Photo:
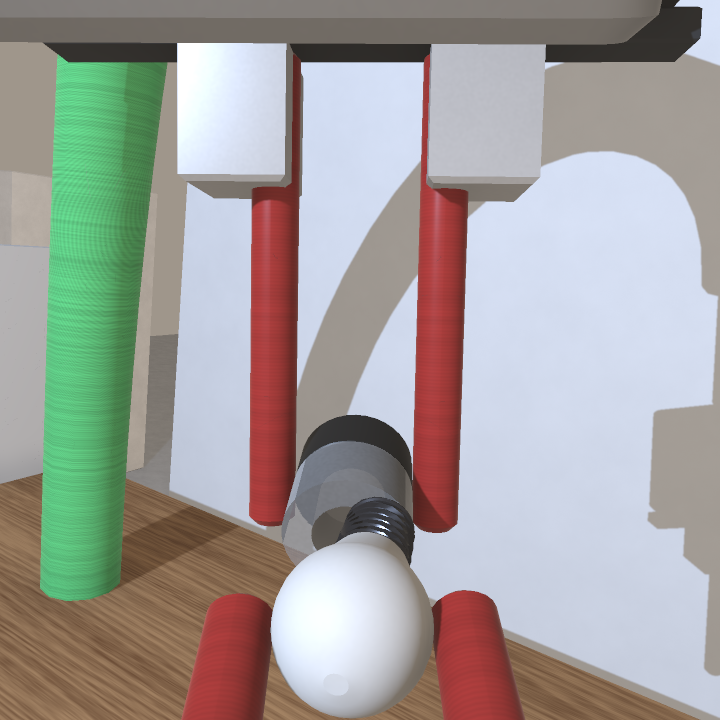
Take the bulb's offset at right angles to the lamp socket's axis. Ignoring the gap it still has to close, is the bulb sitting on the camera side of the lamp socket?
Yes

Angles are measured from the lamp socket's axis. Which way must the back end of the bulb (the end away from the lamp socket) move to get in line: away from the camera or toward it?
Away from the camera

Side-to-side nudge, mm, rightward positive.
-5 mm

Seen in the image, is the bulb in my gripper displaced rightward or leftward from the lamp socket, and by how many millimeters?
Rightward, 5 mm

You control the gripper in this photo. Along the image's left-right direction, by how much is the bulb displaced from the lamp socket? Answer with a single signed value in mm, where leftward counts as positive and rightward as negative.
-5 mm

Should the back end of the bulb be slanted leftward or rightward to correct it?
It should be slanted rightward.
